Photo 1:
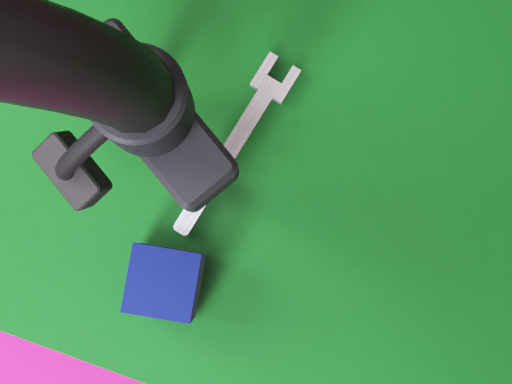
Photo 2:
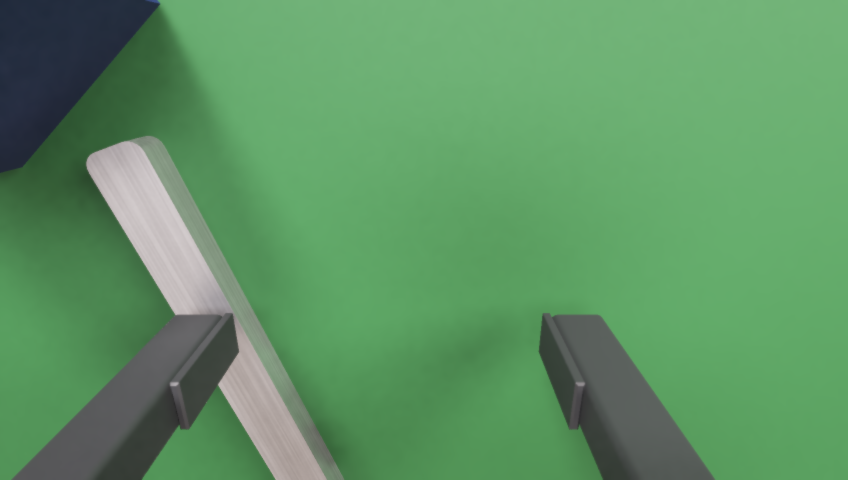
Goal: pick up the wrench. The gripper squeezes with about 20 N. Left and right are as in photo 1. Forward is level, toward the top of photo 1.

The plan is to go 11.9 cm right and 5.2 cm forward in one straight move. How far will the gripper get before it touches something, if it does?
All the way
